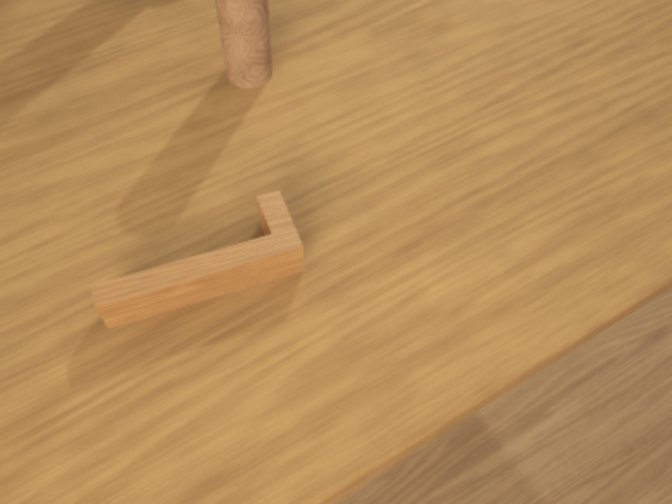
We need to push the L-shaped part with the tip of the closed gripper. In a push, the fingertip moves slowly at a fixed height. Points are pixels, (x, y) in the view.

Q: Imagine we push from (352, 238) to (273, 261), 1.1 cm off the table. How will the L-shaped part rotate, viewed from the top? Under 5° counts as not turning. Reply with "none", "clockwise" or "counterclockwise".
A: none
